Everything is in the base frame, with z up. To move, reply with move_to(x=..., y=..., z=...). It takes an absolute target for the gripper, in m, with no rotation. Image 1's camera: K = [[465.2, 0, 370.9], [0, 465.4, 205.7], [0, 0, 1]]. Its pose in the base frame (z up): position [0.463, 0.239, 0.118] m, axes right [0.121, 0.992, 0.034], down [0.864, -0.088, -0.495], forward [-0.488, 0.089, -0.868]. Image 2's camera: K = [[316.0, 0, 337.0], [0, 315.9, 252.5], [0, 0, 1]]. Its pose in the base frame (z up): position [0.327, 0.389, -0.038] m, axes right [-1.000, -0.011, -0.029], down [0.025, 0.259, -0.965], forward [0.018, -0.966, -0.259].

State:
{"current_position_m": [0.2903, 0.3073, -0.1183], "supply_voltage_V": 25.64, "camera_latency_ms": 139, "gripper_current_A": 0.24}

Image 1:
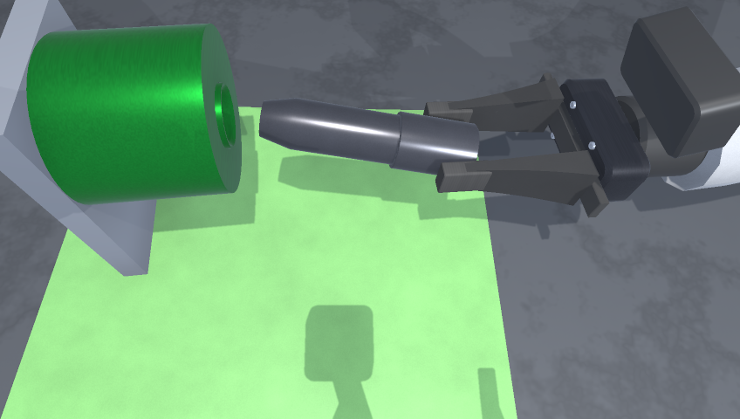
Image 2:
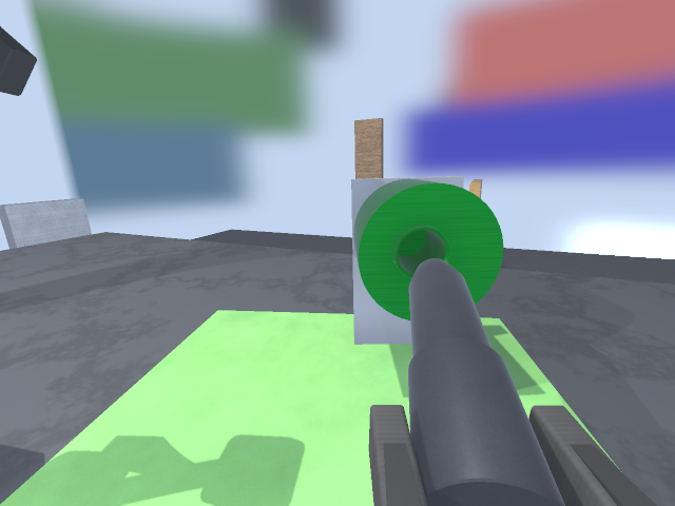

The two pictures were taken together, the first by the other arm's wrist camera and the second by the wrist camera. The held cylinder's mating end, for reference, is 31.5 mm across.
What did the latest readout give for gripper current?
0.24 A

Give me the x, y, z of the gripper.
[0.2903, 0.3073, -0.1183]

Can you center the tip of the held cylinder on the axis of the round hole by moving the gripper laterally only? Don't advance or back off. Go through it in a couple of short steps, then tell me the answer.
Now at [0.2903, 0.3073, -0.1183]
Move by [0.0030, 0.0000, 0.0082]
x: 0.2903 + 0.0030 = 0.2933
y: 0.3073 + 0.0000 = 0.3073
z: -0.1183 + 0.0082 = -0.1101
So: move_to(x=0.2933, y=0.3073, z=-0.1101)
